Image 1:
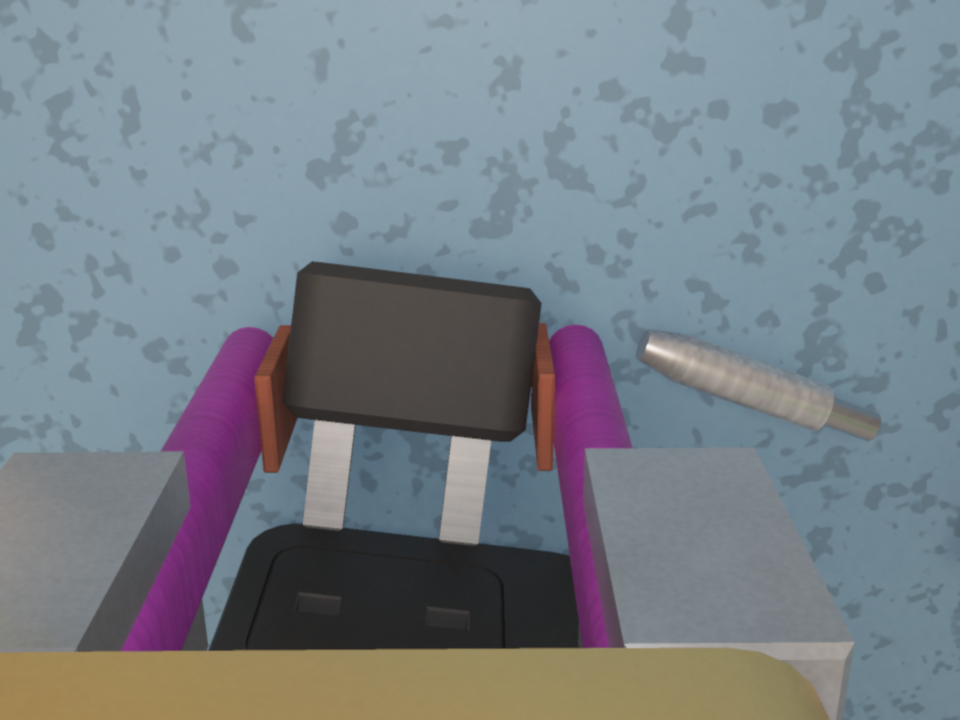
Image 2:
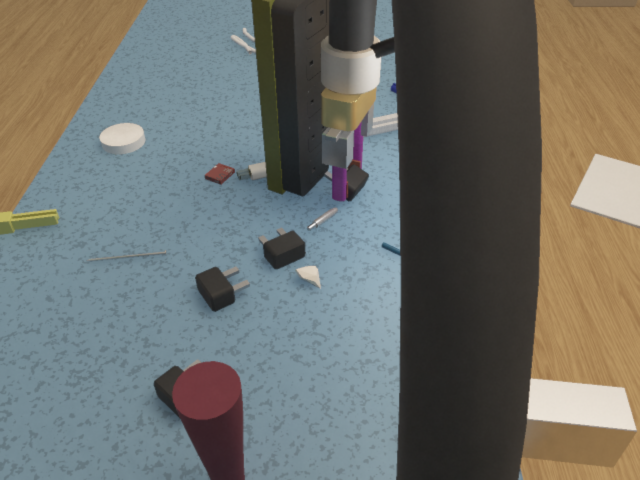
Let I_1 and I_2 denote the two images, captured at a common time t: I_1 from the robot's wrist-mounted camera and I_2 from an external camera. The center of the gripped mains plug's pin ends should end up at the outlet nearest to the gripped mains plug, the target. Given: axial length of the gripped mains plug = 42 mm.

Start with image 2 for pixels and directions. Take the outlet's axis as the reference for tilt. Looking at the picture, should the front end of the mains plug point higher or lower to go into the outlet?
lower
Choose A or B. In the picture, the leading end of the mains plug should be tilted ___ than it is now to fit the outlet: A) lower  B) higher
A
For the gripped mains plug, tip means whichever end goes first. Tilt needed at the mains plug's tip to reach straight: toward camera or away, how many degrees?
Away, 13°
